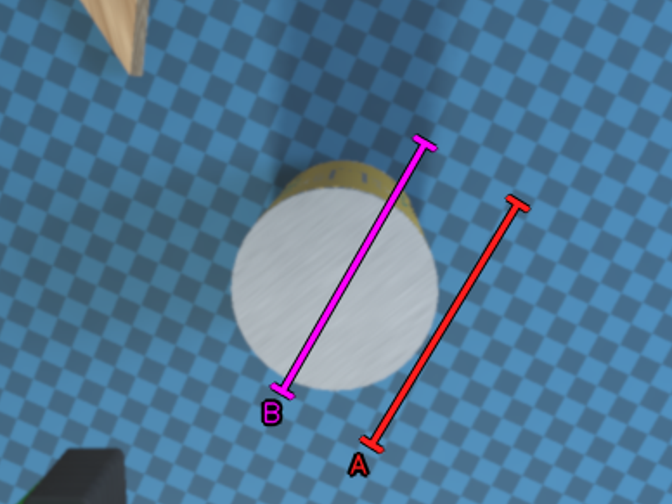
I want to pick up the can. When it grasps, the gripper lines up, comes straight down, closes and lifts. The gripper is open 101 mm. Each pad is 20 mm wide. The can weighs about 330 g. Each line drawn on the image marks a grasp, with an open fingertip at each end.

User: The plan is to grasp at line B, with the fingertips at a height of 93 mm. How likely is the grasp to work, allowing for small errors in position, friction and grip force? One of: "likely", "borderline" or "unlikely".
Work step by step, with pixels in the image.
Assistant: Open fingertips: (282, 391) and (424, 143)
Way in: clear.
The fingers overlap it by 29 mm from their tips.
Width at the pads: 65 mm
Once gripped, the pads press on it head-on.
Weight: about 330 g
Center of mass: (339, 258), 4 mm horizontally from the middle of where it's gripped
The pads can hold that.
Answer: likely
